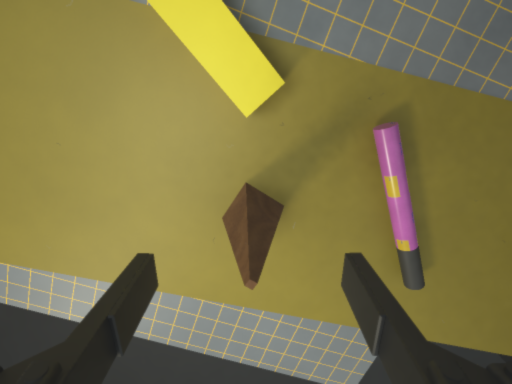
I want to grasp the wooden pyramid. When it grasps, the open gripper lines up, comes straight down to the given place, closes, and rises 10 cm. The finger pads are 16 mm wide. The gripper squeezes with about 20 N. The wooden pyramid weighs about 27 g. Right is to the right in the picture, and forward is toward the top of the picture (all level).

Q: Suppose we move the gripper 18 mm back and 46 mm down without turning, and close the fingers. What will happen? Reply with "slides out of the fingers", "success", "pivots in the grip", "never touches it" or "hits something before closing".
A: success

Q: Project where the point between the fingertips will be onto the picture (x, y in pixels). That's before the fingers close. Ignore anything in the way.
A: [251, 248]

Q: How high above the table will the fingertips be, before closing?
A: 57 mm

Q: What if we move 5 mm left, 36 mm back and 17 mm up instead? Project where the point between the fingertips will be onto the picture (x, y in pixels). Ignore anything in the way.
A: [237, 368]

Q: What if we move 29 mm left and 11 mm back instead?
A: [183, 291]

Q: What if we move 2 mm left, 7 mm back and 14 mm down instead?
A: [247, 263]

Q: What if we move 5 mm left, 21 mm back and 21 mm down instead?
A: [241, 278]

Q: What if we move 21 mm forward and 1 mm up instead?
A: [249, 226]

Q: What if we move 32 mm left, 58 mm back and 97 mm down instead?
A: [214, 257]

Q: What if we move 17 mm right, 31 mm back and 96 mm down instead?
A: [273, 228]
